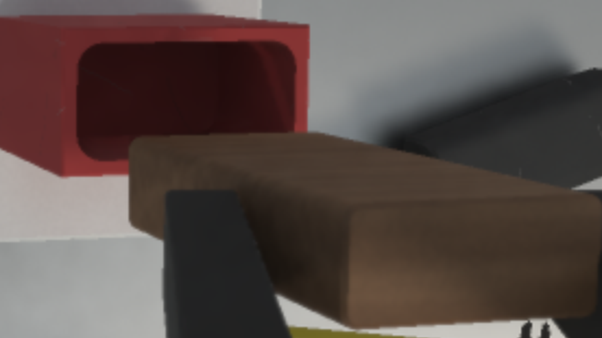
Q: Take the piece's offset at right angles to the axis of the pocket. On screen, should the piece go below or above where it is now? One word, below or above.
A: above

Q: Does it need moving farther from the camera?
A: No.

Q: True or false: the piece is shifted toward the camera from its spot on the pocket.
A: False
